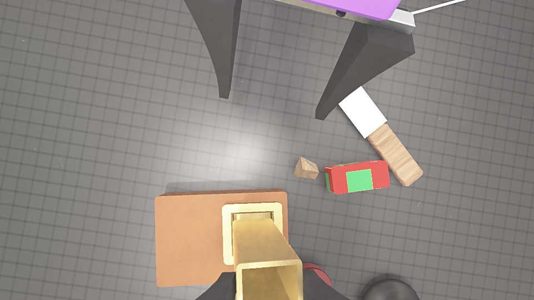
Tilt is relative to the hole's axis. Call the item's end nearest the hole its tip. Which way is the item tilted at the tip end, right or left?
Left
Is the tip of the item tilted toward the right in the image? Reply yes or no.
no
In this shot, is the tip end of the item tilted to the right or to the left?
It's tilted to the left.
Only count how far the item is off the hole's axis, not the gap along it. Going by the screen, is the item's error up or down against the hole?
The error is down on the screen.
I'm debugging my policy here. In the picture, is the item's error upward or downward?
Downward
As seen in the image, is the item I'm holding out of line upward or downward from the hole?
downward
